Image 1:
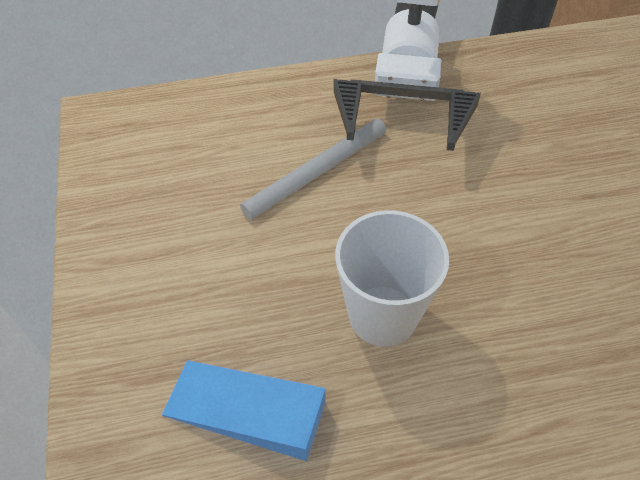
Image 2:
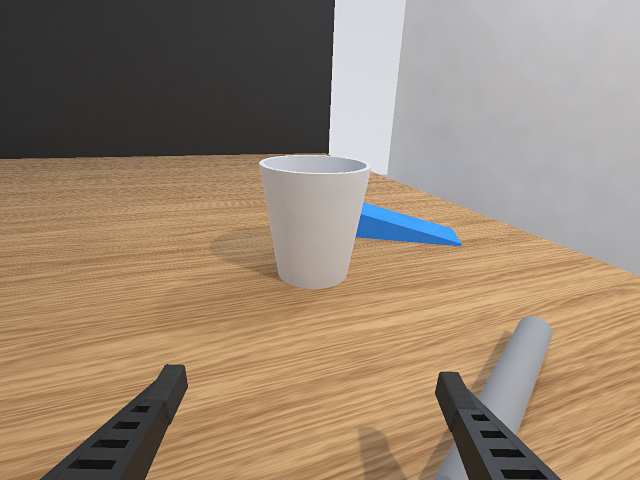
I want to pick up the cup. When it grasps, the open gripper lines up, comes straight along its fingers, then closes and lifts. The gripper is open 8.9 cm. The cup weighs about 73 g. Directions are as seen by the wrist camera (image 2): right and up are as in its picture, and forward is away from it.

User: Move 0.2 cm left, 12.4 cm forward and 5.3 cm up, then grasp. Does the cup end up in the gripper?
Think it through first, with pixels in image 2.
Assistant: Open fingertips: [253, 234] and [374, 237]
Their height above the table: 4.5 cm
Way in: clear.
The fingers overlap it by 0.6 cm from their tips.
They only catch its edge, so the first finger pushes it aside.
Answer: No.

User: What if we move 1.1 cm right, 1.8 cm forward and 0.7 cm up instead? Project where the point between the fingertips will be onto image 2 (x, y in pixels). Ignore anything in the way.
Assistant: [339, 343]

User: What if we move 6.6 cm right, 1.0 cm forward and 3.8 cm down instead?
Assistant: [482, 466]

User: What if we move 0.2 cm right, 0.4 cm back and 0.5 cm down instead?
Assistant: [316, 398]

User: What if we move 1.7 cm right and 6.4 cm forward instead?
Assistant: [346, 330]

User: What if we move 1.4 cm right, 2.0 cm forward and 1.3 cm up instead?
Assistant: [347, 329]

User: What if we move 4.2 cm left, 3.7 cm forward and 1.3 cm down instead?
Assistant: [223, 374]

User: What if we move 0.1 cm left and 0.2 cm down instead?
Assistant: [308, 385]

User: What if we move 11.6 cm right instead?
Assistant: [637, 379]
